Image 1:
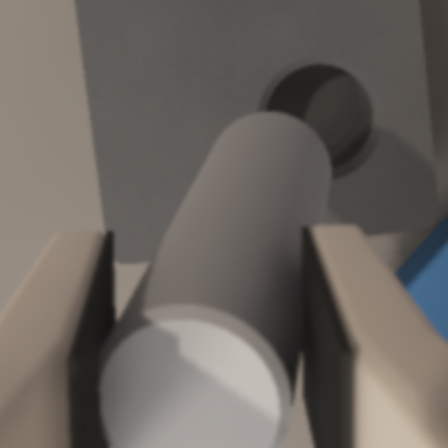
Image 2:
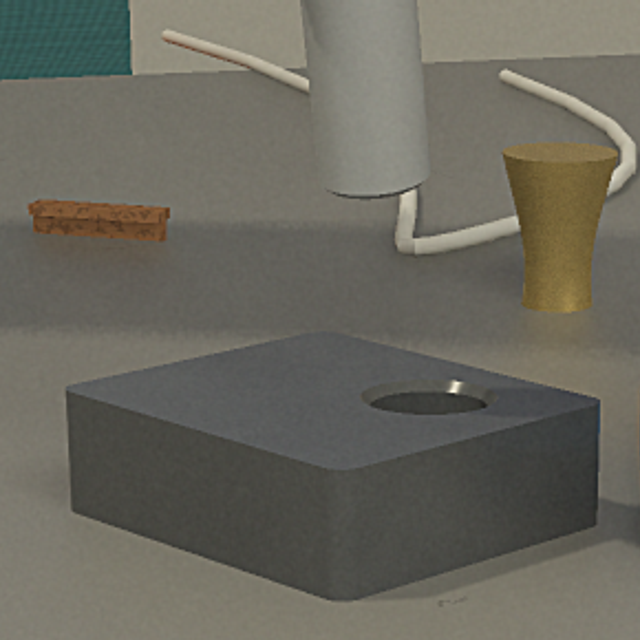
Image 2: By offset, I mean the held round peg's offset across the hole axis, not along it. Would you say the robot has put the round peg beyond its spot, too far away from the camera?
No

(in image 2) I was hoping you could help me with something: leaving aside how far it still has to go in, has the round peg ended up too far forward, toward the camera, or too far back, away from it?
forward

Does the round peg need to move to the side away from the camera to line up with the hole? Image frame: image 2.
Yes

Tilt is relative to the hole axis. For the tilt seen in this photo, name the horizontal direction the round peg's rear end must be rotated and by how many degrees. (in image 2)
Right, 5°

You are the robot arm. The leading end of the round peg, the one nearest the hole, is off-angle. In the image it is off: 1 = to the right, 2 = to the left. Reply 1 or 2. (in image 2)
1

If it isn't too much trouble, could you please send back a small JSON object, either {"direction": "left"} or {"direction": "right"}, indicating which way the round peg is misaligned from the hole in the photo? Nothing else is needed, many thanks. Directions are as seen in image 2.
{"direction": "left"}

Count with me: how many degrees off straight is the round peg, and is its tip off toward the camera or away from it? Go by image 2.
10 degrees, away from the camera.
